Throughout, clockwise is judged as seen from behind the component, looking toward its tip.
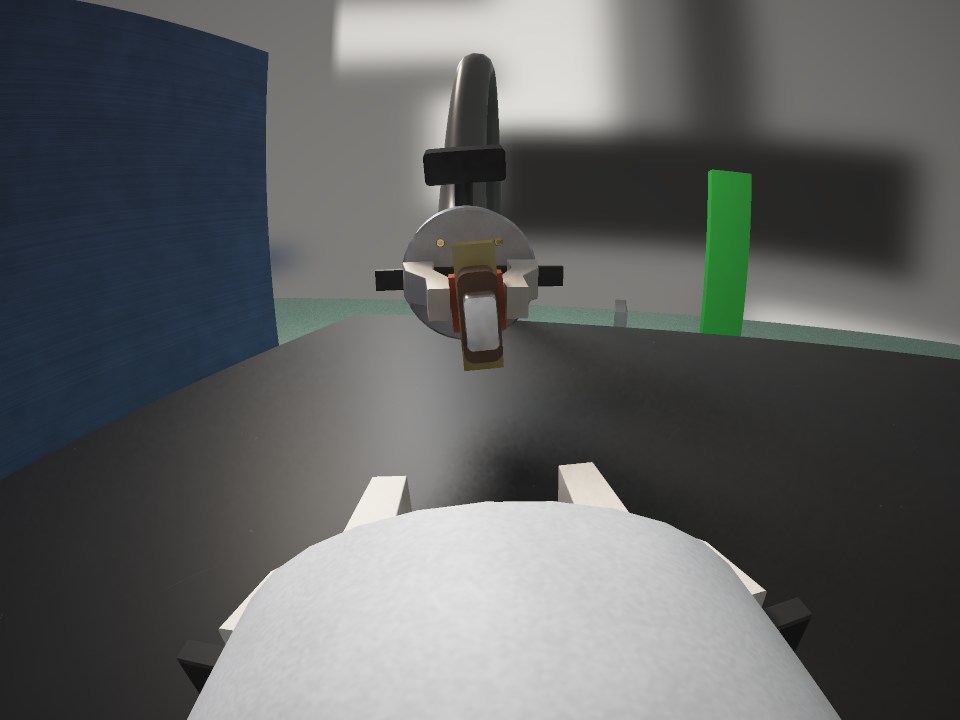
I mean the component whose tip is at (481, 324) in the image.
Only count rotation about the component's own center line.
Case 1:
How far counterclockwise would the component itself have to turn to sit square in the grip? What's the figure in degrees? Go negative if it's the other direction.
4
